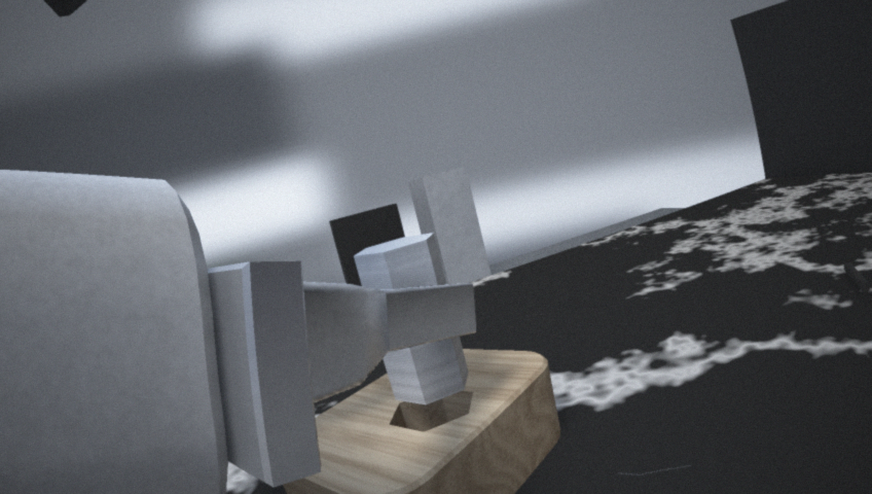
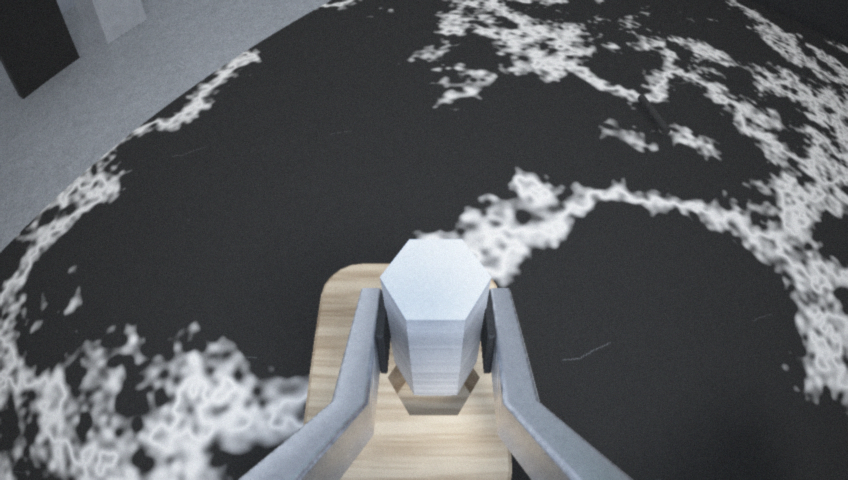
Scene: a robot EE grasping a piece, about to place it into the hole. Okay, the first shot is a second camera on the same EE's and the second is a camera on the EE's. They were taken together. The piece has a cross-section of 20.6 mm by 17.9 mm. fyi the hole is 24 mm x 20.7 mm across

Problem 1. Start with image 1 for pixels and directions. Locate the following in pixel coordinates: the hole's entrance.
[431, 408]
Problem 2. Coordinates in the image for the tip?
[432, 386]
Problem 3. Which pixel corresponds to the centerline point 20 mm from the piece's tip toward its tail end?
[412, 313]
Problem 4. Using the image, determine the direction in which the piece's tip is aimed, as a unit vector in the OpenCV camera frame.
[0.24, 0.96, 0.14]
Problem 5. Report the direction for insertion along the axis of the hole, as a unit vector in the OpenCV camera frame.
[0.24, 0.96, 0.14]
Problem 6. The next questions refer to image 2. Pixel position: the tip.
[435, 362]
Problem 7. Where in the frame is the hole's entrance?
[433, 378]
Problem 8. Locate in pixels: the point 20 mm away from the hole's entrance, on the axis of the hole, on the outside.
[433, 343]
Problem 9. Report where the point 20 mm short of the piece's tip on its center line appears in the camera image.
[435, 323]
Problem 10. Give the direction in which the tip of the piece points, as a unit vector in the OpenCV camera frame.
[0.00, 0.63, 0.78]
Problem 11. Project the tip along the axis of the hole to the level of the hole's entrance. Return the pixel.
[435, 370]
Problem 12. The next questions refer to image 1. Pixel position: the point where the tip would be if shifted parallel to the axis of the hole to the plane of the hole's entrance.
[438, 404]
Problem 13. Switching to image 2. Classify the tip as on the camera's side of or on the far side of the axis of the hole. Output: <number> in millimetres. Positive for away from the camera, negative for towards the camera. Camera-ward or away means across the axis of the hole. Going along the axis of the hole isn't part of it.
+2
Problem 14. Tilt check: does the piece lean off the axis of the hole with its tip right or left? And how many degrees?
0°
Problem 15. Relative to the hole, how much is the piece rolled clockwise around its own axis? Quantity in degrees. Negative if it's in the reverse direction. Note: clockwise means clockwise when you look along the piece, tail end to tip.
0
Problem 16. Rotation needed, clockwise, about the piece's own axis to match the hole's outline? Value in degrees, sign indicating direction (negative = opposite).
0
